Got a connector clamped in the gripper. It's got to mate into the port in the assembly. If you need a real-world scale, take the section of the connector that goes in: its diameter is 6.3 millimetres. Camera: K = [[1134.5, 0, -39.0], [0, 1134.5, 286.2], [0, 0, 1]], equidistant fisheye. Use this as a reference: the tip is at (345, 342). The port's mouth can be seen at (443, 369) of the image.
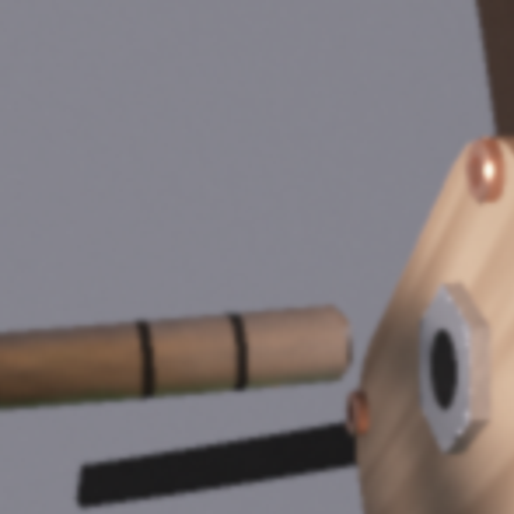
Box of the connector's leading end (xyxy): [337, 315, 353, 368]
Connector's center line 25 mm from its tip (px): (44, 368)
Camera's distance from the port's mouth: 9.7 cm
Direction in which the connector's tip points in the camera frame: [1.00, -0.08, -0.04]
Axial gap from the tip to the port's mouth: 8.5 mm
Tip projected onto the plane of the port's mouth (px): (441, 338)
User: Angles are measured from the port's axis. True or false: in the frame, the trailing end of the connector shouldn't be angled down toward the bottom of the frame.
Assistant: True
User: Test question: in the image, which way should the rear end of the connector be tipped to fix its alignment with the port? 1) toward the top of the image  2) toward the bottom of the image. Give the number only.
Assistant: 1
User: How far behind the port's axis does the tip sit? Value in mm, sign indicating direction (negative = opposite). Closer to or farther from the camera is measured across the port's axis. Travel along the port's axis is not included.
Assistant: 0.4
